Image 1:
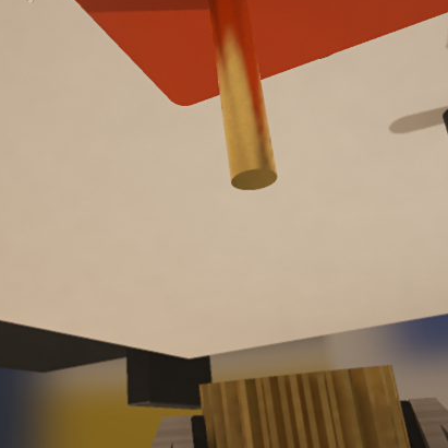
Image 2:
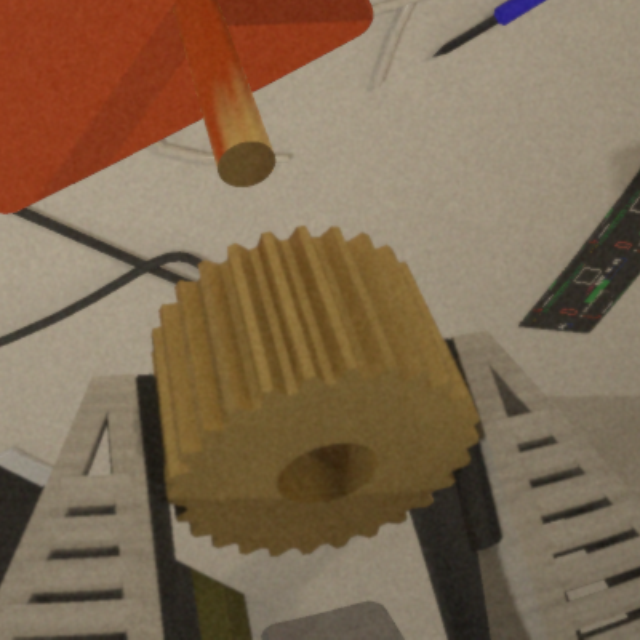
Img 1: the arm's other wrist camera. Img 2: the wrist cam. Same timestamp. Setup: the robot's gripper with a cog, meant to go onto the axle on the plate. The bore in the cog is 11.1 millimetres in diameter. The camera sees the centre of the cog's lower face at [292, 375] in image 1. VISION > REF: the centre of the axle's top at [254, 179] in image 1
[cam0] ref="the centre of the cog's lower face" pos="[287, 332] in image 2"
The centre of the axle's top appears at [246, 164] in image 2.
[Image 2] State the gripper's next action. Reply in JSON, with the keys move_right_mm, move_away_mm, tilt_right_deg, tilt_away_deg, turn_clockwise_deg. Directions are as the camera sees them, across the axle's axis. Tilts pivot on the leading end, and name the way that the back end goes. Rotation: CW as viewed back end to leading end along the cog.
{"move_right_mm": 1.4, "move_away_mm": 4.4, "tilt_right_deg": 0, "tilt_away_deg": 6, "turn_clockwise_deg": 0}
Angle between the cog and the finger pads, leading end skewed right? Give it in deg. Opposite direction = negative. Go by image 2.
2
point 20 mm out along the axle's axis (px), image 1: [268, 273]
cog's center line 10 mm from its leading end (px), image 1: [302, 436]
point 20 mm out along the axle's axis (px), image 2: [274, 252]
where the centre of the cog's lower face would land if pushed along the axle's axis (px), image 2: [232, 147]
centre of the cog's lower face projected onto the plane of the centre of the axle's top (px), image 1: [263, 187]
